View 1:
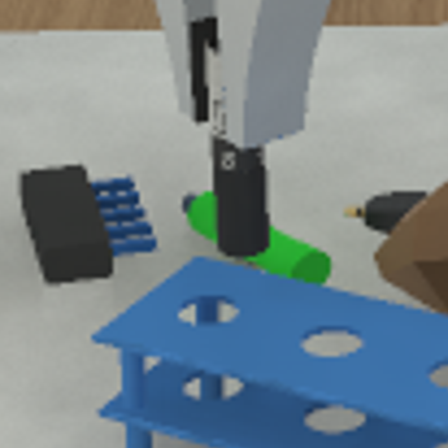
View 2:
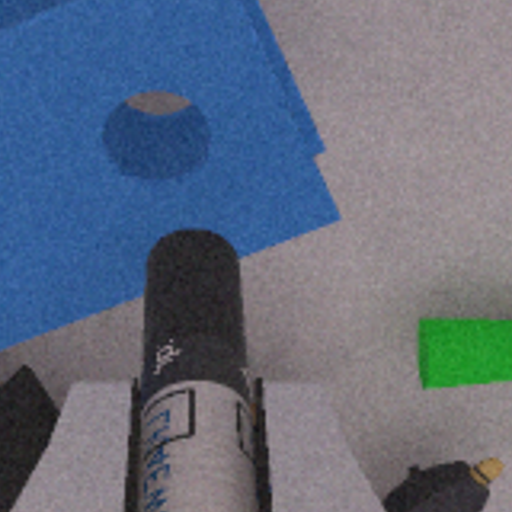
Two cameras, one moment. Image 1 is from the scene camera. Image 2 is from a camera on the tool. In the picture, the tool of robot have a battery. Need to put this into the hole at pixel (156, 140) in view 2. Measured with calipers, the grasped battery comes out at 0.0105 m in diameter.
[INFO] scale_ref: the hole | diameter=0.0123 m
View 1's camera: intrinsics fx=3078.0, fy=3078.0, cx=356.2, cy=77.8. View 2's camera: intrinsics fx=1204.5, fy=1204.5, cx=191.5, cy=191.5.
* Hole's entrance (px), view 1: (208, 309)
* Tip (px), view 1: (243, 247)
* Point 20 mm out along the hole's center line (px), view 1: (203, 218)
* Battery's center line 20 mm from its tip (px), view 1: (238, 155)
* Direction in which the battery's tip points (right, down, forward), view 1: [0.03, 0.91, 0.40]
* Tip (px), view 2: (192, 265)
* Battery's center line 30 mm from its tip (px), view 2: (196, 454)
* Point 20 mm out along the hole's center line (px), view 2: (154, 237)
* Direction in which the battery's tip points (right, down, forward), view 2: [-0.01, -0.51, 0.86]
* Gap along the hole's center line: 9 mm
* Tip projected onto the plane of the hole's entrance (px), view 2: (191, 224)
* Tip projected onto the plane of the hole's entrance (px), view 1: (245, 285)

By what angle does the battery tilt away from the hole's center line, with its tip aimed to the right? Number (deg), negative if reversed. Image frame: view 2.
0

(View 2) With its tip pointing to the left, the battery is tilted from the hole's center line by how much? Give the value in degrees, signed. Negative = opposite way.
0

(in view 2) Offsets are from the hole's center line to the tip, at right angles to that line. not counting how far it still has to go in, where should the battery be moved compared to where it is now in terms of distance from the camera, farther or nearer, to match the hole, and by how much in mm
nearer, 11 mm

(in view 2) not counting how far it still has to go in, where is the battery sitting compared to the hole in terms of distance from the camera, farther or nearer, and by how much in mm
farther, 11 mm

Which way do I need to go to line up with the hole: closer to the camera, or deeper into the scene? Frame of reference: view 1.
Closer to the camera.

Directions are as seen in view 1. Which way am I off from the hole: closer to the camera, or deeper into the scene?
Deeper into the scene.
